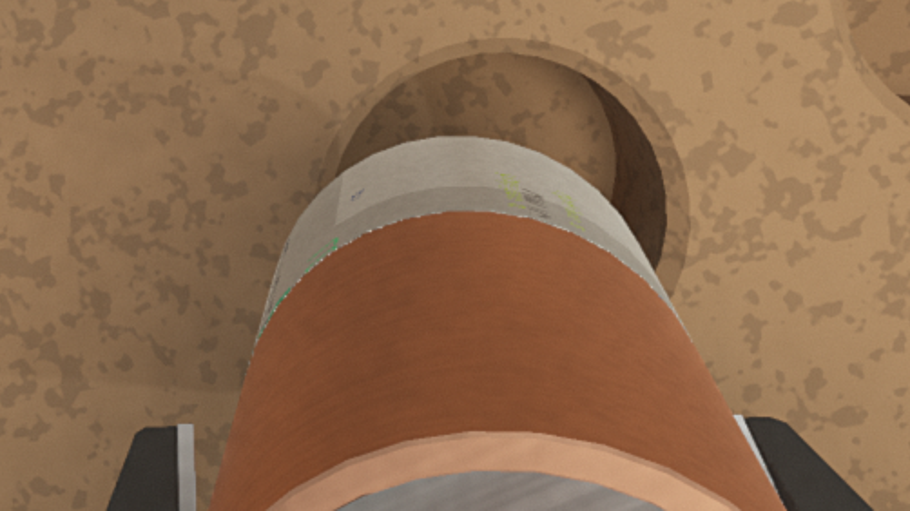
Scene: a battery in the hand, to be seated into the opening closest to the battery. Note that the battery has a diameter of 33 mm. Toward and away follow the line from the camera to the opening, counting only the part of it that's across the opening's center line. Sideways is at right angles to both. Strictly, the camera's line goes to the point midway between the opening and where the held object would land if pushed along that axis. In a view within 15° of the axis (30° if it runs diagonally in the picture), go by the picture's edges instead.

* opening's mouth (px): (500,222)
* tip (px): (459,321)
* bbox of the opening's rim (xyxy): [331, 56, 671, 384]
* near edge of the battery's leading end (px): (374,153)
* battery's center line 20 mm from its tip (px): (470,415)
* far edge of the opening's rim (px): (574,367)
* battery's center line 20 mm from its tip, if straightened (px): (499,416)
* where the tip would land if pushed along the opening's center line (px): (431,253)
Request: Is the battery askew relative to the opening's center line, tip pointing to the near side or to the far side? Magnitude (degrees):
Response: 3° to the far side
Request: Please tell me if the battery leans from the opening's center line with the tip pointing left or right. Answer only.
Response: right
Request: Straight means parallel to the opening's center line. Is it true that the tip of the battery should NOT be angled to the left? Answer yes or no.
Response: no
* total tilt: 6°
